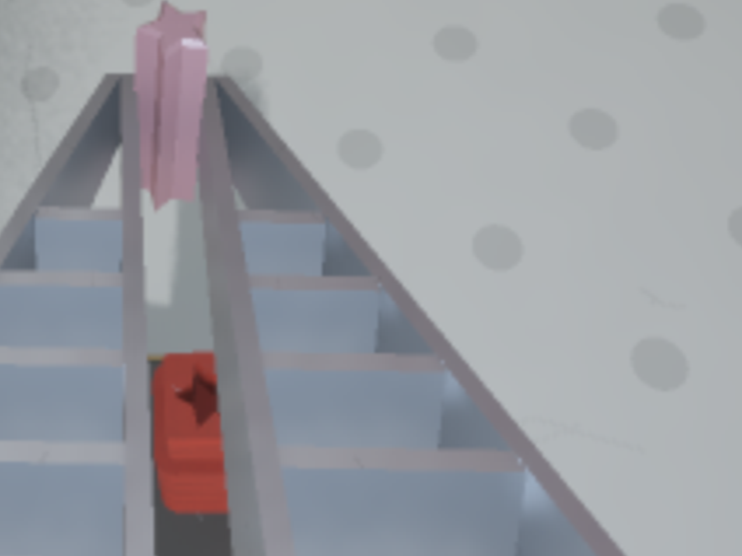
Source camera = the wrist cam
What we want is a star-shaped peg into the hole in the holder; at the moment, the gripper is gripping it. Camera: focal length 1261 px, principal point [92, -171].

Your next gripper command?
Tilt the star-shaped peg's back end 5 degrees left and 3 degrees toward the camera, pivoting on its leading end. Shift the star-shaped peg 3 mm right and 4 mm toward the camera. Then push it straight in.
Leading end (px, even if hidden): [164, 185]
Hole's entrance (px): [207, 394]
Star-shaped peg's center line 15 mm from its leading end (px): [169, 111]
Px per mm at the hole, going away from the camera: 7.2
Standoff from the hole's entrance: 55 mm
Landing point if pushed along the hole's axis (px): [183, 365]
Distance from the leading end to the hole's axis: 5 mm
